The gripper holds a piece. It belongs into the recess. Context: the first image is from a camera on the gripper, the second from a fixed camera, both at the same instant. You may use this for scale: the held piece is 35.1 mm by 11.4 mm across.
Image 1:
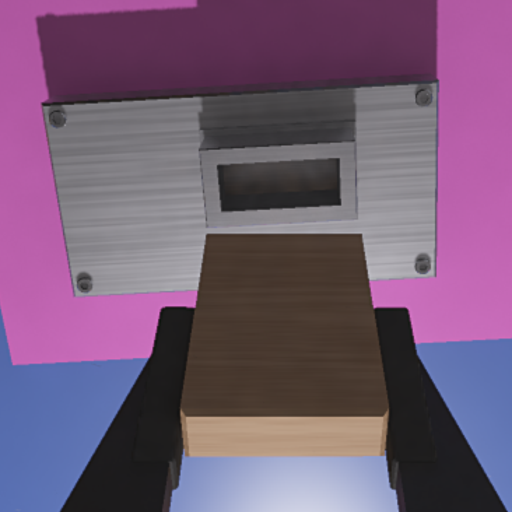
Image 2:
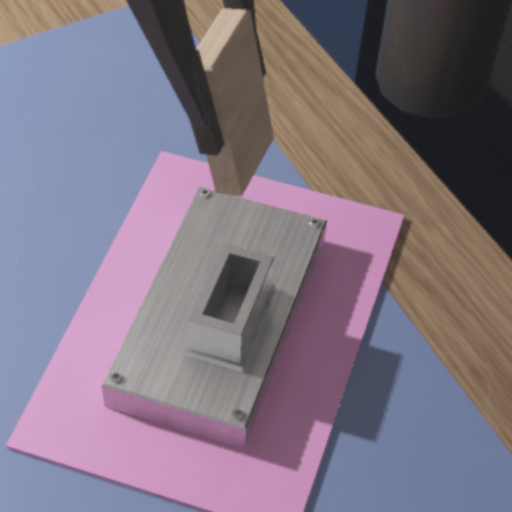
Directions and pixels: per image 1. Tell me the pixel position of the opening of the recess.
(279, 185)
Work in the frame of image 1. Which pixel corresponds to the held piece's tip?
(284, 252)
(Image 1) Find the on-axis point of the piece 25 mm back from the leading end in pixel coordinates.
(284, 316)
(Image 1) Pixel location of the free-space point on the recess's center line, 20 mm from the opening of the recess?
(279, 201)
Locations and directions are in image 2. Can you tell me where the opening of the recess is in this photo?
(231, 287)
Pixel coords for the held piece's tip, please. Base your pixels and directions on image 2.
(245, 166)
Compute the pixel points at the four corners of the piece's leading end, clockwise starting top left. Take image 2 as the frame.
(250, 138), (271, 141), (241, 196), (219, 193)
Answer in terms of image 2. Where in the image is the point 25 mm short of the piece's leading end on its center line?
(234, 116)
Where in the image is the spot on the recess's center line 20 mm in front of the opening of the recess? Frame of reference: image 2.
(232, 259)
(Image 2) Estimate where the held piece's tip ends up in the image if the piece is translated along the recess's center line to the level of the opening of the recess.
(239, 292)
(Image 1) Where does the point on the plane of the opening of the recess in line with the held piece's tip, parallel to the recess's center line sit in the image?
(284, 171)
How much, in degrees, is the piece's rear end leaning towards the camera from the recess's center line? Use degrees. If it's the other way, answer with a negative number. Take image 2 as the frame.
-4
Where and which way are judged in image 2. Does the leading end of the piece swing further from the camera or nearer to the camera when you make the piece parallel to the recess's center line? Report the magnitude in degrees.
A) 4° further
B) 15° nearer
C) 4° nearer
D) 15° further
A
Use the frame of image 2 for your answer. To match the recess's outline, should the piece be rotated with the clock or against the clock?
against
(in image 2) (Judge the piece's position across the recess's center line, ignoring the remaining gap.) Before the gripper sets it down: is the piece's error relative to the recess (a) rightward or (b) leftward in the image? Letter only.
a
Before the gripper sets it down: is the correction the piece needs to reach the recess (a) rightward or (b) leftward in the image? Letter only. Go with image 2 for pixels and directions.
b
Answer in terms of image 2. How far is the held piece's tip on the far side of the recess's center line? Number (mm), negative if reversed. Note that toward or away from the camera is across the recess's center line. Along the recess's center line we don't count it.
-3.0
